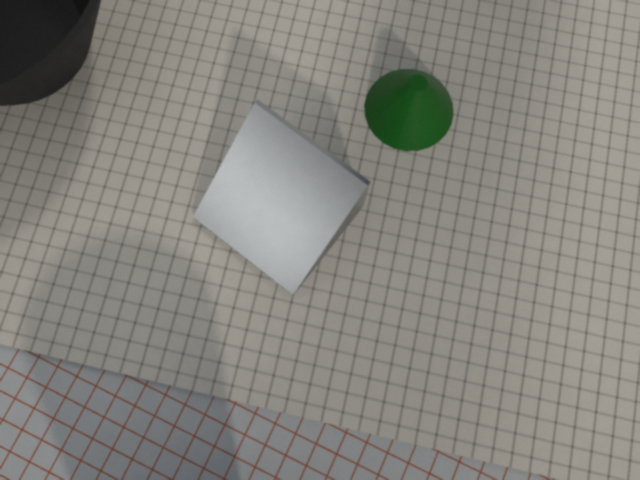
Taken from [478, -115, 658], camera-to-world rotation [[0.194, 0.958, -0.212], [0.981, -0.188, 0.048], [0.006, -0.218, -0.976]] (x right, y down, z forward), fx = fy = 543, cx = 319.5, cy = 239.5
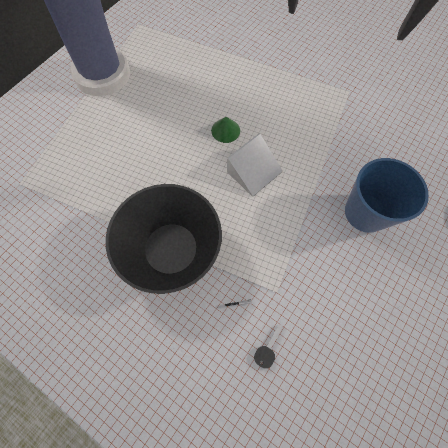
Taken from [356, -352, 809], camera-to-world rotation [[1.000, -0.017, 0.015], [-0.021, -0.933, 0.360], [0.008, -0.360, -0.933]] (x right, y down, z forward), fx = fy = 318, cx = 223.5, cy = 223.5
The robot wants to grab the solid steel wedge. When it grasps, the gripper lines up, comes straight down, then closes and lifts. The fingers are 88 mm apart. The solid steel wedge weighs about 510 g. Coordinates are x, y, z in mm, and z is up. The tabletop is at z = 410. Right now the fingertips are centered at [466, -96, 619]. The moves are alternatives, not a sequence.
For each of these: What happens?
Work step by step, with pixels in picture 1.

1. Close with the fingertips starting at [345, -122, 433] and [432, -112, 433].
Open fingertips: [243, 69] and [300, 250]
Their height above the table: 23 mm
Way in: clear.
The fingers overlap it by 14 mm from their tips.
They meet a corner or a slope.
That's too steep for friction to hold.
Answer: It slips out of the fingers as they lift.

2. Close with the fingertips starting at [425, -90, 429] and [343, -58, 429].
Open fingertips: [347, 225] and [379, 46]
Their height above the table: 19 mm
Way in: a finger hits the solid steel wedge at [343, 220].
Answer: A finger hits the solid steel wedge on the way in.
